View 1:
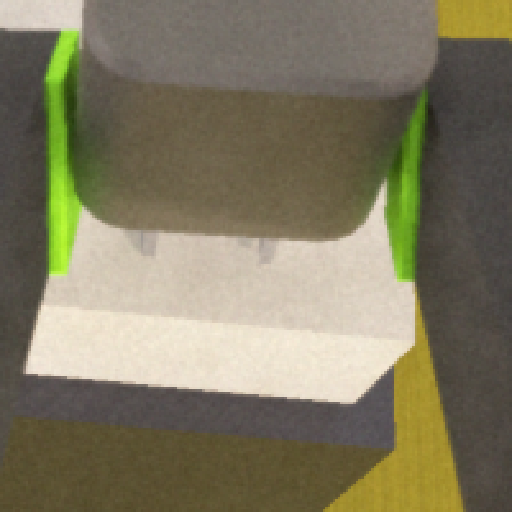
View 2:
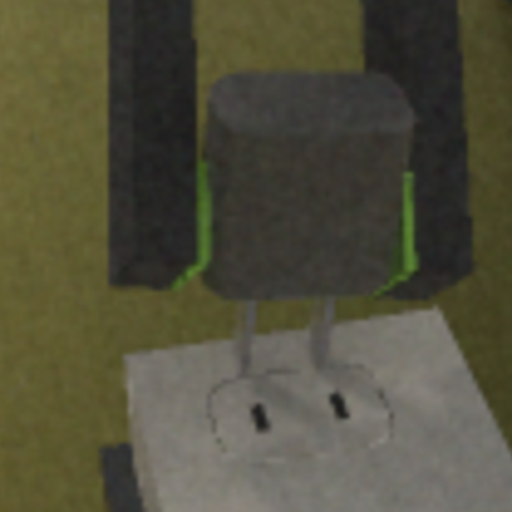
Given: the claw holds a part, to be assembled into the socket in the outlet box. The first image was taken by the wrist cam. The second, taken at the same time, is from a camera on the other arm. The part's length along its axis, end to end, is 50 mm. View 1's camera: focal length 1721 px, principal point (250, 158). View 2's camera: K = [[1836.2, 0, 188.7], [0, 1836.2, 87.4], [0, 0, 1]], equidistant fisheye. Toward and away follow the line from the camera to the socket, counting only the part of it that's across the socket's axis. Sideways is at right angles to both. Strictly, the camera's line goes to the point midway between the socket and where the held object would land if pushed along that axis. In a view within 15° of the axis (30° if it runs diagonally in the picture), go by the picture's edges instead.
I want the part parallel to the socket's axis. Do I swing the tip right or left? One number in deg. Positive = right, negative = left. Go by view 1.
-7
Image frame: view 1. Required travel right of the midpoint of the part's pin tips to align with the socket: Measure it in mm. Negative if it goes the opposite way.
-6
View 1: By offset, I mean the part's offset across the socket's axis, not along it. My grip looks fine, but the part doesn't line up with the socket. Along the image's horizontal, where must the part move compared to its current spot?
To the left of it.
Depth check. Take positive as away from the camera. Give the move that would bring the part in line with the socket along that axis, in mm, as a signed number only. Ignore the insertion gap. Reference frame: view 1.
+10
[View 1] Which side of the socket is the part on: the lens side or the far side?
the lens side
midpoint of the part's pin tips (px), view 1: (206, 234)
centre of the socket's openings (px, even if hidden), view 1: (200, 140)
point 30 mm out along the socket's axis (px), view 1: (266, 9)
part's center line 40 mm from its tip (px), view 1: (250, 49)
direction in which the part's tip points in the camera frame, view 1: [-0.12, 0.45, 0.89]
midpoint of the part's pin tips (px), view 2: (278, 363)
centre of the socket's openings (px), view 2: (299, 412)
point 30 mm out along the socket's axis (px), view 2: (296, 254)
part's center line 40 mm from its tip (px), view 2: (305, 153)
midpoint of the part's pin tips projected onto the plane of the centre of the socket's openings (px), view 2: (278, 368)
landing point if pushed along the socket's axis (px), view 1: (204, 238)
